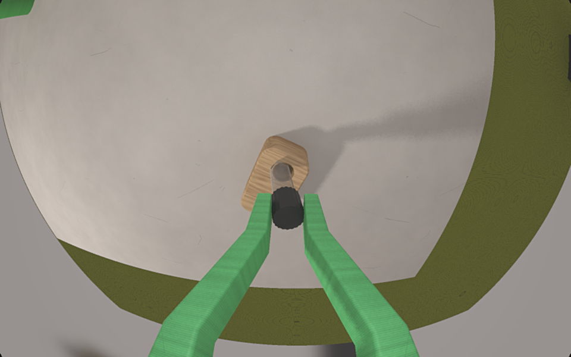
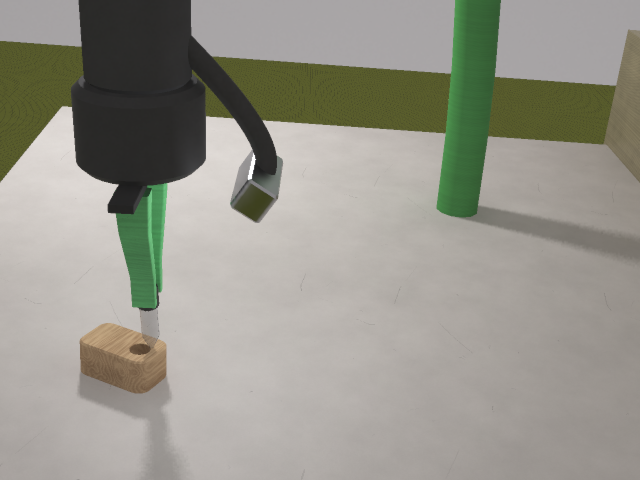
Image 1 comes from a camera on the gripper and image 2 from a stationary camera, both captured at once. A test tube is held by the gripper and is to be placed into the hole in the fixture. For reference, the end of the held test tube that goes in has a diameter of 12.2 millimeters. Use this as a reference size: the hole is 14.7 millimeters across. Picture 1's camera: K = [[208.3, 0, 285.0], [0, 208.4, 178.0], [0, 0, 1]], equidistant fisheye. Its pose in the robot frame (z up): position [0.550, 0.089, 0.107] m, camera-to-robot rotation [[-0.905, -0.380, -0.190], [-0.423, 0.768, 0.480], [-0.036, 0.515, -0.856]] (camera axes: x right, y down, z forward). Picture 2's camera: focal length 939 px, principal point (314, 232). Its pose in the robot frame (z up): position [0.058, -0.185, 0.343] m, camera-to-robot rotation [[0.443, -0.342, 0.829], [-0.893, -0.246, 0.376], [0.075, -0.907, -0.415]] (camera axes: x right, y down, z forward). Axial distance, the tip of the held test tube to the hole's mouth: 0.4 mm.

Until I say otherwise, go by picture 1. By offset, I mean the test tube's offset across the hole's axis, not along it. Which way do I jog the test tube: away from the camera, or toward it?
away
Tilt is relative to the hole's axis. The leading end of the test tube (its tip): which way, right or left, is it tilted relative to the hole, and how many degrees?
Left, 9°
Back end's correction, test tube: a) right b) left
b
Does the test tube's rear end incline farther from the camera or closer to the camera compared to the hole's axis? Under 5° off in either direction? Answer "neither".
neither
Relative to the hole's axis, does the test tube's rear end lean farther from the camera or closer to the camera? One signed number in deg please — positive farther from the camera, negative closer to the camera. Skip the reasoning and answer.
+1
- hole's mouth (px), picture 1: (283, 172)
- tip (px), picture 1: (278, 162)
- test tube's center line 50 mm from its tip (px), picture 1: (288, 214)
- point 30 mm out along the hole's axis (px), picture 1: (281, 198)
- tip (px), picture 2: (151, 346)
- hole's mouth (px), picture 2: (139, 348)
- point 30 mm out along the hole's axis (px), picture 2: (139, 312)
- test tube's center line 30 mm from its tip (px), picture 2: (148, 313)
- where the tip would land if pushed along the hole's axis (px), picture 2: (151, 347)
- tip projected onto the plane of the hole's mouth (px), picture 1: (278, 162)
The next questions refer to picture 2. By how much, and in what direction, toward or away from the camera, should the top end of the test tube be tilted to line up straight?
9° away from the camera
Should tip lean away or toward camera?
toward
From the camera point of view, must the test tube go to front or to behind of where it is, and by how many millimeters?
To front, 2 mm
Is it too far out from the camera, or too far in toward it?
Too far out from the camera, 2 mm.
